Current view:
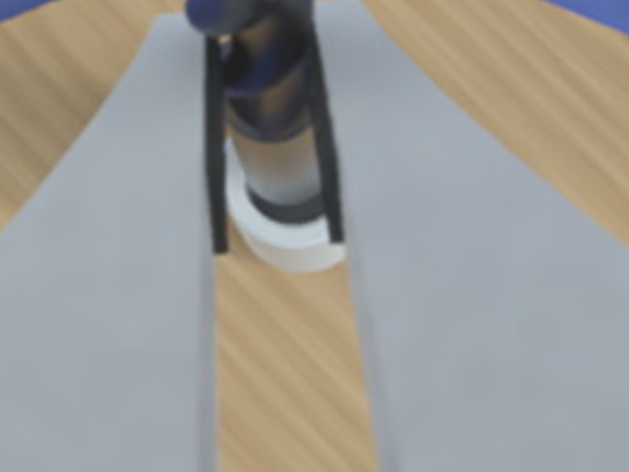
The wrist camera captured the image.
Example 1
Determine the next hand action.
It's lined up and straight, so guide it straight in.
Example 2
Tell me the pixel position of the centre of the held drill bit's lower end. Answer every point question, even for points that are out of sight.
(287, 161)
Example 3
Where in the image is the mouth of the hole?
(293, 172)
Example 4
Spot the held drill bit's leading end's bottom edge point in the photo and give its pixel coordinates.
(287, 197)
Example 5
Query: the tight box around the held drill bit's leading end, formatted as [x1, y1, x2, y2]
[251, 125, 323, 196]
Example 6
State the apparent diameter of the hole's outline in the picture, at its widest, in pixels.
106 px
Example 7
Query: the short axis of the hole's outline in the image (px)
104 px
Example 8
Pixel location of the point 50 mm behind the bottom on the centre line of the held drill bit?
(264, 63)
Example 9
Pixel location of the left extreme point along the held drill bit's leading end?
(251, 161)
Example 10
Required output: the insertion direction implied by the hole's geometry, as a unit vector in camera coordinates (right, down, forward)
[0.03, 0.23, 0.97]
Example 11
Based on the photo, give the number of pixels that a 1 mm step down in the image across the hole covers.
10.0
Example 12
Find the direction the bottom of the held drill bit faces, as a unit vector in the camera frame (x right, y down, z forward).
[0.02, 0.24, 0.97]
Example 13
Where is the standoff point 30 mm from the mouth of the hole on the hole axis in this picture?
(279, 122)
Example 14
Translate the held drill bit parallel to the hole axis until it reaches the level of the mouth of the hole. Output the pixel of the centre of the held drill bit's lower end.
(289, 168)
